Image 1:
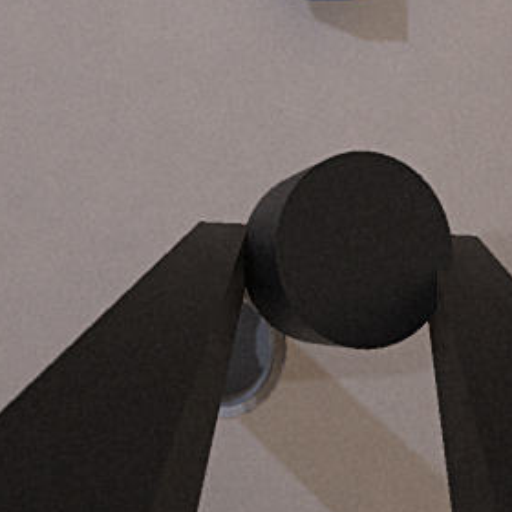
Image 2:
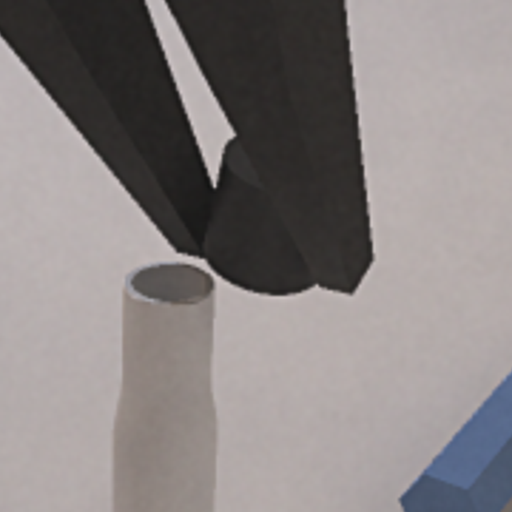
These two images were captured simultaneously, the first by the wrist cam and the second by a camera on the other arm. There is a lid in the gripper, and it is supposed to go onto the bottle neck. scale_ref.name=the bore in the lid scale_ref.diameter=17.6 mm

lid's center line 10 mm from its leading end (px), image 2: [274, 213]
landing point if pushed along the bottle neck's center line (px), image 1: [316, 256]
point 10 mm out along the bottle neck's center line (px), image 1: [226, 352]
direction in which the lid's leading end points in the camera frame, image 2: [-0.18, 0.83, 0.53]
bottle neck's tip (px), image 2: [169, 282]

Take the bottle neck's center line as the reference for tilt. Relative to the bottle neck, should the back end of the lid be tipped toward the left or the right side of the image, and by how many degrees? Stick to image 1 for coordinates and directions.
Toward the left side, 10 degrees

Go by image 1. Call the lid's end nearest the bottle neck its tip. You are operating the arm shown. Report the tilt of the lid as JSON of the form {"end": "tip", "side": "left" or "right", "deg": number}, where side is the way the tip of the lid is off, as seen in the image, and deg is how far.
{"end": "tip", "side": "left", "deg": 10}
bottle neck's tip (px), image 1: [225, 350]
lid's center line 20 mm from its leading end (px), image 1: [364, 246]

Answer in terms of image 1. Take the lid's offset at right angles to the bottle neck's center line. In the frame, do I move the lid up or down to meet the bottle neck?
down

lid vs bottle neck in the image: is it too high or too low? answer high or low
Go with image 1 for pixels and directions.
high

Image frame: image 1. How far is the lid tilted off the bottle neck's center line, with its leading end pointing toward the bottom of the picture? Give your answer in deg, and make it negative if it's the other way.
-1
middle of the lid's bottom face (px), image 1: [319, 254]
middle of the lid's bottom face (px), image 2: [263, 260]
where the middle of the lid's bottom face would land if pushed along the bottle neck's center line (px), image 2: [262, 276]
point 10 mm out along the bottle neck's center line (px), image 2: [170, 232]
